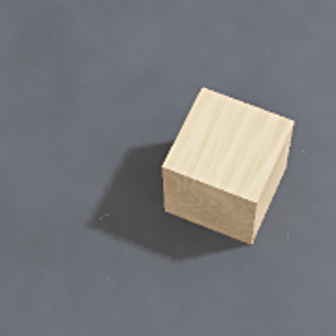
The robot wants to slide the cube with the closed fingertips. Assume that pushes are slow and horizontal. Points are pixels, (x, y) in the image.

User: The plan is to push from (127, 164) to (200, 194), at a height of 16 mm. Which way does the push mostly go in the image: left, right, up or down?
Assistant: right

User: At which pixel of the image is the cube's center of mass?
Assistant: (227, 167)

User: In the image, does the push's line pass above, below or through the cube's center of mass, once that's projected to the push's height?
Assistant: Below it

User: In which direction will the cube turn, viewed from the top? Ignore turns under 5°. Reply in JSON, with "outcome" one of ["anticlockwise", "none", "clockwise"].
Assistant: {"outcome": "anticlockwise"}
